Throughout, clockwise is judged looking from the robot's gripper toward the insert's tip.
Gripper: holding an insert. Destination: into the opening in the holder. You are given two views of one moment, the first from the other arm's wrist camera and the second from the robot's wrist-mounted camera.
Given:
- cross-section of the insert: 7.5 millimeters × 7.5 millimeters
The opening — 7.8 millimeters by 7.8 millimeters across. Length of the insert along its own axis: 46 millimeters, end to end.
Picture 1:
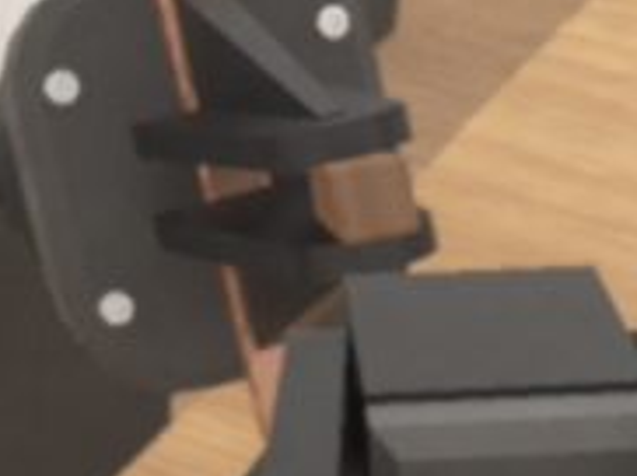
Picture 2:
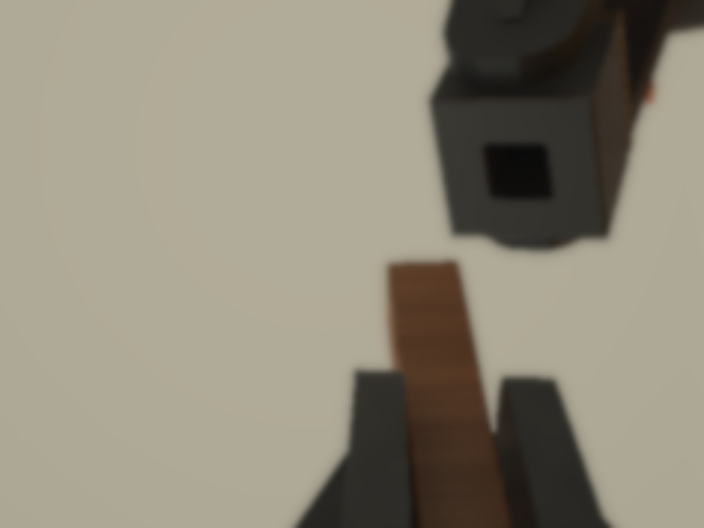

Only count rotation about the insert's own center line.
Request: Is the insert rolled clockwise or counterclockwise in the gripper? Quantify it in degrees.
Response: 2° counterclockwise
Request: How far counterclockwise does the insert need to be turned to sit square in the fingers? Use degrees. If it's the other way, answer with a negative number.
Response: -2
